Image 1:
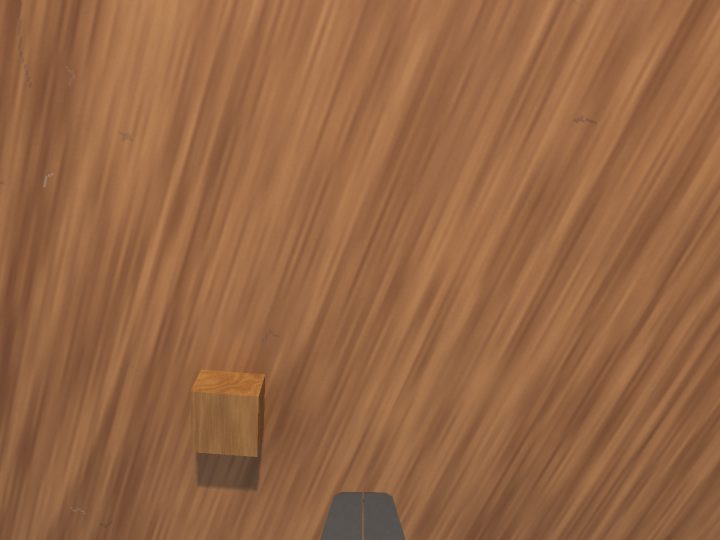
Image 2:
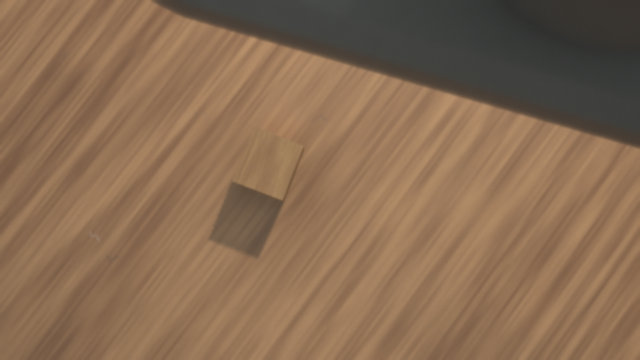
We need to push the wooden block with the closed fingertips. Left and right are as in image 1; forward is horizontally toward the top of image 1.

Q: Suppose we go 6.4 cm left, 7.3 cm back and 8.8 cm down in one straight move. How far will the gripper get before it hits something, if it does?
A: All the way
